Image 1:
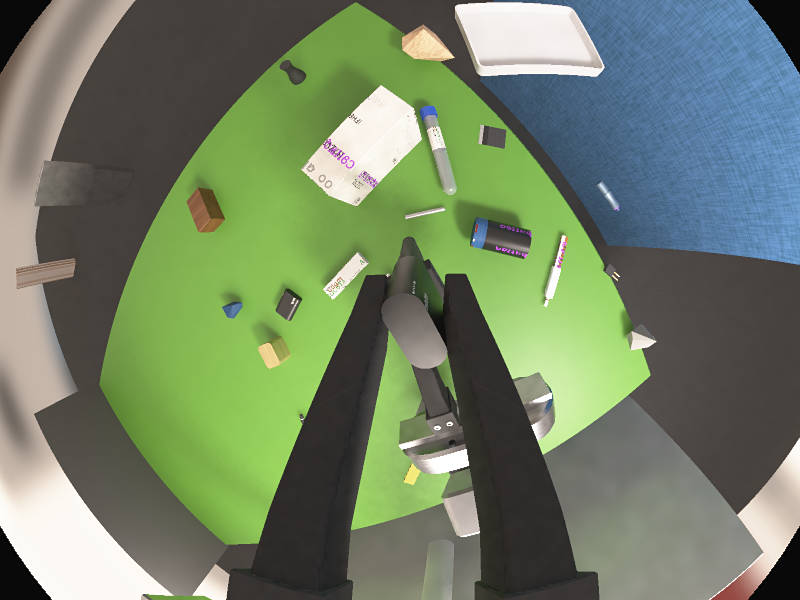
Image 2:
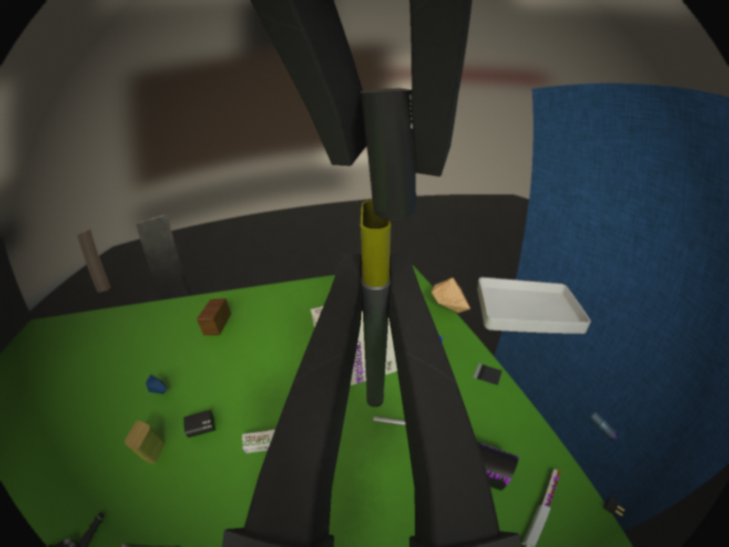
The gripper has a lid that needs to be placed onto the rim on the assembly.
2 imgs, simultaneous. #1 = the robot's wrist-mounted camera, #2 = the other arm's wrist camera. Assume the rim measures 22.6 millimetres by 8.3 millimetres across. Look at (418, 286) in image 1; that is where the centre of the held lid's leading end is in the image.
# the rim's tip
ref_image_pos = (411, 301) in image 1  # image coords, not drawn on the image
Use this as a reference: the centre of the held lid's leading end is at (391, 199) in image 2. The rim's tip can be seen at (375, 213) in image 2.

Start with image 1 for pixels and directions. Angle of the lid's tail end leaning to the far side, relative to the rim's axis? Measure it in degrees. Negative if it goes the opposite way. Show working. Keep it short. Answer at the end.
If it were straight, the lid would be seen about 18° from end-on
It's seen about 24° from end-on
Its tail end leans 24 - 18 = 6° to the far side, so its leading end points to the near side
Final answer: 6
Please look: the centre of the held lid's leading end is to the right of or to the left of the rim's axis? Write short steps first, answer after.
Leading end at (418, 286), rim at (411, 301)
Gap along the axis ≈ 2.5 mm
Pushed straight on, it lands at (418, 284)
Its miss has a component of 6.7 px right
Scale that way ≈ 2.49 px/mm
Offset = 6.7 / 2.49 = 2.7 mm
Final answer: Right
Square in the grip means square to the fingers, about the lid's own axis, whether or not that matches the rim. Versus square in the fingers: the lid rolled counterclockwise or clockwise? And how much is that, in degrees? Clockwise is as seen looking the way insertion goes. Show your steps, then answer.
Across its leading end, its midline runs from (404, 293) to (432, 280)
Square in the fingers, that would run from (402, 286) to (434, 286)
So it's rolled about 26° counterclockwise
Final answer: Counterclockwise, 26°
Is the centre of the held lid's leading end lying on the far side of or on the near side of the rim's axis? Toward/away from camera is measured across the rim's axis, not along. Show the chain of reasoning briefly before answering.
Image 1: leading end at (418, 286), rim at (411, 301)
Image 2: leading end at (391, 199), rim at (375, 213)
Let g be the gap along the axis, d the offset away from image 1's camera, and s the offset to the right in image 1
s ≈ 2.7 mm
In image 1 it looks -5.8 mm out along the axis: 0.36 g + 0.93 d - 0.03 s = -5.8
In image 2 it looks 4.6 mm out along the axis: 0.91 g - 0.38 d - 0.17 s = 4.6
Solving: g = 2.6 mm, d = -7.1 mm
Final answer: Near side
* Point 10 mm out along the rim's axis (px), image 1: (411, 311)
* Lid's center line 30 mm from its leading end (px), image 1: (415, 327)
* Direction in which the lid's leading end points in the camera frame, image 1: [0.08, -0.44, 0.89]
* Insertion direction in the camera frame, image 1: [0.05, -0.35, 0.93]
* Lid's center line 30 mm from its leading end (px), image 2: (385, 102)
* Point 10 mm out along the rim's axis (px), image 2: (374, 181)
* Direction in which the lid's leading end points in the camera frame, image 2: [0.10, 0.74, 0.66]
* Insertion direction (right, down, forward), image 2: [0.03, 0.79, 0.61]
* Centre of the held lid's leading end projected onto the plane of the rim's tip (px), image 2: (391, 206)
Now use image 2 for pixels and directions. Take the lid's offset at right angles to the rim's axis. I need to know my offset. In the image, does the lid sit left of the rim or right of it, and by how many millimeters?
Right of it, 5.1 mm
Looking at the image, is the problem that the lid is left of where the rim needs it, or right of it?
It's right of it.
